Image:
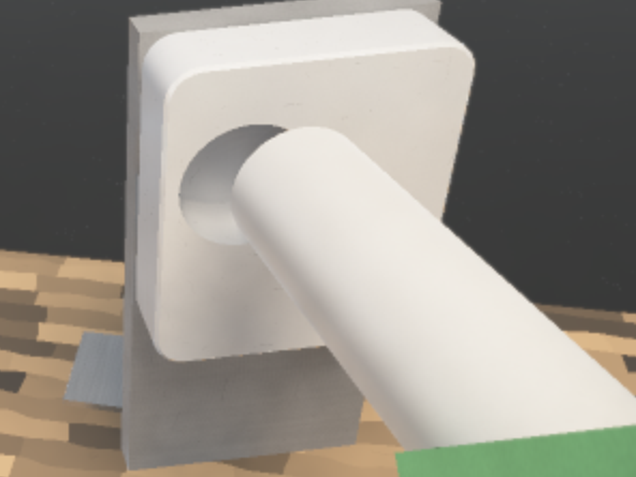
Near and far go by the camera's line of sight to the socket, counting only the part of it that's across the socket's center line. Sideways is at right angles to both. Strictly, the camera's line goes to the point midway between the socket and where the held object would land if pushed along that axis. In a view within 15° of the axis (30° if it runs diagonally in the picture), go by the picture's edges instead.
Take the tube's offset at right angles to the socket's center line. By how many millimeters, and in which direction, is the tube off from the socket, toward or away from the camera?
6.9 mm toward the camera

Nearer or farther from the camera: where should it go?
farther

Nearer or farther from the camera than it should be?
nearer

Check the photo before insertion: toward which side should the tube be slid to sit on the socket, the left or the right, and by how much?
The left, 10.3 mm

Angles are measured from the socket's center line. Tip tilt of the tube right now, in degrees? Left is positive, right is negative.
+3°
